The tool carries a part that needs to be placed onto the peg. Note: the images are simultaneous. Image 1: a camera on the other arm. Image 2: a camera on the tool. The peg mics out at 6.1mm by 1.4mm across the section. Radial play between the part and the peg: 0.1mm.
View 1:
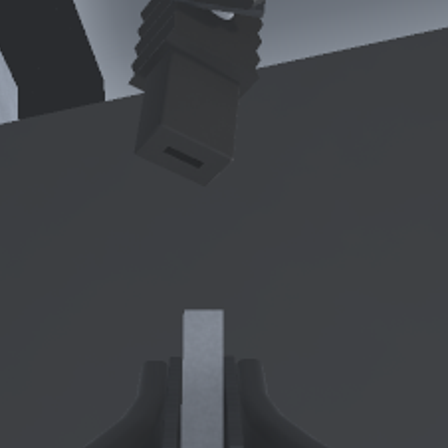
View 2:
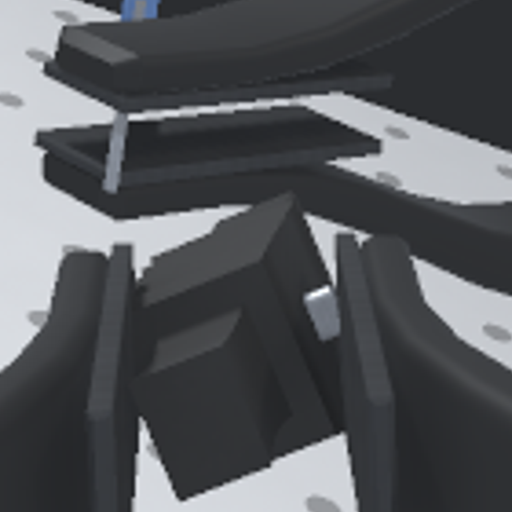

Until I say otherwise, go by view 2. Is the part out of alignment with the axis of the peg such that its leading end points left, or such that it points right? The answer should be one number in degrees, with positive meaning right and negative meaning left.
9

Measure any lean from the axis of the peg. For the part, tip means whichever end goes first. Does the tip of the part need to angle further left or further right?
Further left

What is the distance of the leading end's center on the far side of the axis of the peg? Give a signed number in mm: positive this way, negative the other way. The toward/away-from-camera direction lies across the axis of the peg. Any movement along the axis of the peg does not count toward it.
5

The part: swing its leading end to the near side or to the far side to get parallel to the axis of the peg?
Near side

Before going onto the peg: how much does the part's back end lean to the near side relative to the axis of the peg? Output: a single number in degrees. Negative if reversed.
5

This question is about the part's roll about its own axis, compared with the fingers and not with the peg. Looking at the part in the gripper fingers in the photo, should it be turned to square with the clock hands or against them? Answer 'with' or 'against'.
with

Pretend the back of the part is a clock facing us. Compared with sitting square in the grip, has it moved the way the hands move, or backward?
It has moved backward, 21°.

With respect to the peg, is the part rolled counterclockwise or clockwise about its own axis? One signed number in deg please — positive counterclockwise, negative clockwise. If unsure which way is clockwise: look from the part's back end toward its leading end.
32

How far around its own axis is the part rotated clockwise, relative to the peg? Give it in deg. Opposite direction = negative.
-32
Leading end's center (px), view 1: x=183, y=157
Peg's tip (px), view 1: x=203, y=311
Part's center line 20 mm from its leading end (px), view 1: x=195, y=66
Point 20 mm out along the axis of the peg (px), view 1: x=205, y=201
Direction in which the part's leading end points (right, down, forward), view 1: [-0.03, 0.74, -0.67]
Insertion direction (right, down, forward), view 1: [0.03, 0.84, -0.53]
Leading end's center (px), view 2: x=281, y=269
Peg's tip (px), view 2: x=114, y=162
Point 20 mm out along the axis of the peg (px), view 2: x=104, y=222
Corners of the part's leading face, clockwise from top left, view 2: x=213, y=222, x=294, y=189, x=348, y=316, x=268, y=348
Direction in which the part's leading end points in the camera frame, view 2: [0.10, -0.07, 0.99]
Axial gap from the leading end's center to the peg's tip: 18 mm
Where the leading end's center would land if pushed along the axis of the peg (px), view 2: x=276, y=213
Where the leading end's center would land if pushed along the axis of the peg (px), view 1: x=181, y=260

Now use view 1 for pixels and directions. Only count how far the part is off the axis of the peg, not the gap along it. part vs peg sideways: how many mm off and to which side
4 mm, left

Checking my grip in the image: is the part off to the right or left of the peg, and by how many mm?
Left, 4 mm
